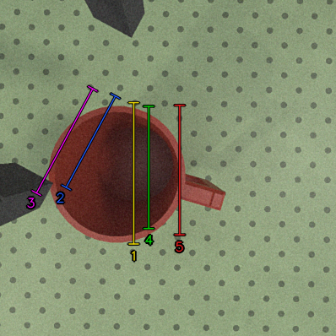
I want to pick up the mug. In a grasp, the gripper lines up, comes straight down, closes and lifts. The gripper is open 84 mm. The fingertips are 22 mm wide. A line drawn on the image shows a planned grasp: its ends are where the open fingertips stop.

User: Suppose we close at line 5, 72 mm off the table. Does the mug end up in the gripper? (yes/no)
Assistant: yes
